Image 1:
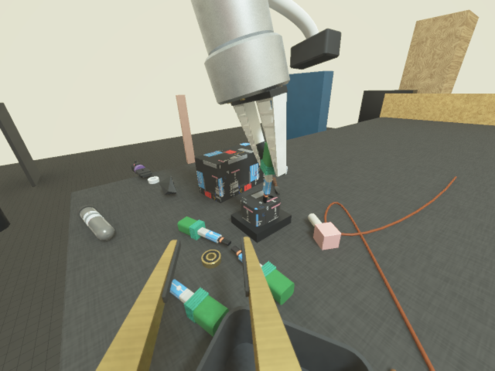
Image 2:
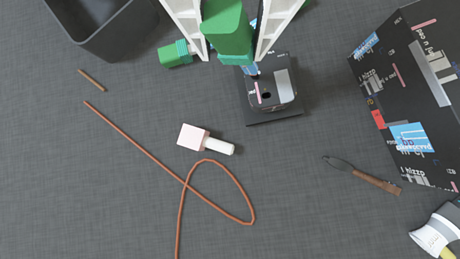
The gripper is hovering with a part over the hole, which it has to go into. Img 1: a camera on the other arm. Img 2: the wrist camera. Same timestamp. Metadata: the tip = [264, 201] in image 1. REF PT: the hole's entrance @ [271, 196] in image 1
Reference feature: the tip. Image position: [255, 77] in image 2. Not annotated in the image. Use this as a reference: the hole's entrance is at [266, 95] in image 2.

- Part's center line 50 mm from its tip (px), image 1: [269, 170]
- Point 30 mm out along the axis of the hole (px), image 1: [271, 177]
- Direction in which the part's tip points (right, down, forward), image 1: [-0.07, 0.81, 0.58]
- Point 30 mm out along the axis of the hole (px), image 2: [268, 84]
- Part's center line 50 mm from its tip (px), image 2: [240, 50]
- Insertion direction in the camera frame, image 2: [0.13, 0.10, 0.99]
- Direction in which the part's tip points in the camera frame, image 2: [0.33, 0.07, 0.94]
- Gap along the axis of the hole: 1.5 mm
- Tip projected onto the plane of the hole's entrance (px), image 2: [255, 77]
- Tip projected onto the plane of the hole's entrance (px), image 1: [264, 202]
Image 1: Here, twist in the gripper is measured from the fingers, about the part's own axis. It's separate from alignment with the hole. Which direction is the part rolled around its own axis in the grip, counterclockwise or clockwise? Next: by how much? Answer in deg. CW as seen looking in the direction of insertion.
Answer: Unclear from this view: probably between 19 degrees clockwise and 9 degrees counterclockwise. I'd look again from closer, or from another side.
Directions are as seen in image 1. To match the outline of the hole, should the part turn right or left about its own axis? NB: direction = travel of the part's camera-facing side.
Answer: Right
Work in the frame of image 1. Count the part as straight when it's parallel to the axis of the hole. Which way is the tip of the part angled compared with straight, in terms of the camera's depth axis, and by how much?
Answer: Away from the camera, 9°
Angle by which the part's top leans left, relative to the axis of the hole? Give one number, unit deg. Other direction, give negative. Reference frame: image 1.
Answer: -7
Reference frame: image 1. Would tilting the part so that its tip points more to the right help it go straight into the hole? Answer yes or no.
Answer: yes
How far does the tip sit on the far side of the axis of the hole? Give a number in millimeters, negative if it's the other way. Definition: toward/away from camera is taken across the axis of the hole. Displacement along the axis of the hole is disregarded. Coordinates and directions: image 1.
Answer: -16.8
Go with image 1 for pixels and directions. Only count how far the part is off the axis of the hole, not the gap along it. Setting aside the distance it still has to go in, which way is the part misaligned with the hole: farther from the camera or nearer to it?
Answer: Nearer
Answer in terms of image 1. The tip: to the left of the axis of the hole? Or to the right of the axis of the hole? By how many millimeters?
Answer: Left, 9.0 mm
